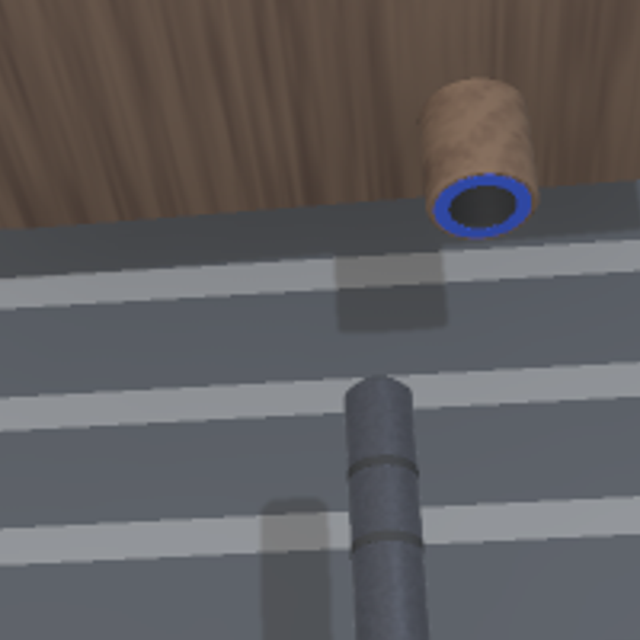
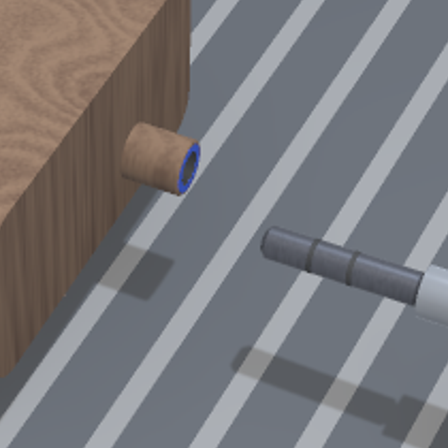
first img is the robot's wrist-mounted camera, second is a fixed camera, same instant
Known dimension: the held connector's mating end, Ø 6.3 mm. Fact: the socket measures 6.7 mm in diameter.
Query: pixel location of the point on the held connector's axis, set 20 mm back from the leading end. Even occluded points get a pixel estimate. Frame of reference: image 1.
(389, 583)
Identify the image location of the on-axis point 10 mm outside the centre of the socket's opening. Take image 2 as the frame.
(238, 184)
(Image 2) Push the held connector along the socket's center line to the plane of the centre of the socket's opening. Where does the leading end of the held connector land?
(163, 206)
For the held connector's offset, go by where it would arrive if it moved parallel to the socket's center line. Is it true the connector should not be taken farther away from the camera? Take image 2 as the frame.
No
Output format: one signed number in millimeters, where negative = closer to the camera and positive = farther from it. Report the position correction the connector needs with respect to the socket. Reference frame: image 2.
8
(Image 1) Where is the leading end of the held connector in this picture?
(377, 389)
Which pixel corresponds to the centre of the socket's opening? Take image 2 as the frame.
(189, 168)
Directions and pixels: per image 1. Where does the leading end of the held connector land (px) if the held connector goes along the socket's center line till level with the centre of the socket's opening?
(366, 216)
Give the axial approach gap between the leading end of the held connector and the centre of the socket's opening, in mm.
20 mm
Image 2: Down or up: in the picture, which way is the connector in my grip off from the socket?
down
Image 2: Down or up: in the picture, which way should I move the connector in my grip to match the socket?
up
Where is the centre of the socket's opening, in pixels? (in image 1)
(482, 207)
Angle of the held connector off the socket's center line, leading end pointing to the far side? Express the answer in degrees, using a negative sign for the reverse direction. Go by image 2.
1
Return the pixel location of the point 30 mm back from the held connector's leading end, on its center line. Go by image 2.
(424, 291)
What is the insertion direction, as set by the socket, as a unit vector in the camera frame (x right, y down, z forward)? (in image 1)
[-0.04, -0.88, 0.48]
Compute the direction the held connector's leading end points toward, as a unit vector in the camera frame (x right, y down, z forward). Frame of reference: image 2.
[-0.87, -0.25, 0.44]
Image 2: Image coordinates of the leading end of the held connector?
(265, 240)
